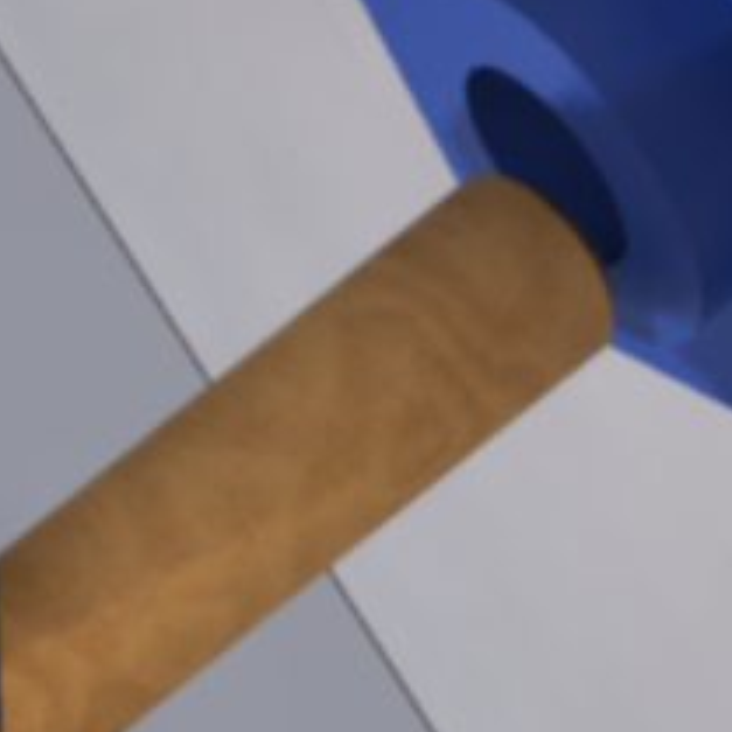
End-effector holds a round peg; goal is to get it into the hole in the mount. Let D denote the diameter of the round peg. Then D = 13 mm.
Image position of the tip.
(544, 256)

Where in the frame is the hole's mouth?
(543, 168)

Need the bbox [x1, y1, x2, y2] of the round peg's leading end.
[479, 176, 613, 333]

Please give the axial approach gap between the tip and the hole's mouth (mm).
1.9 mm

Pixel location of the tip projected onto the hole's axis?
(515, 190)

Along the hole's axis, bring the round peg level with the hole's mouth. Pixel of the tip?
(571, 235)

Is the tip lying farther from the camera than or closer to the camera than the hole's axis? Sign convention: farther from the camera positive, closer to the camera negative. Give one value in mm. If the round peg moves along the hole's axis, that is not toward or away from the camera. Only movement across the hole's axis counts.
3.3

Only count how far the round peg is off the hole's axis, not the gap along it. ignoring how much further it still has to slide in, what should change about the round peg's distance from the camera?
make it closer

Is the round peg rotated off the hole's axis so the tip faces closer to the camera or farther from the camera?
Farther

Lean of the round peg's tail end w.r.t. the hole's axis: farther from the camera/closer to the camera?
Closer
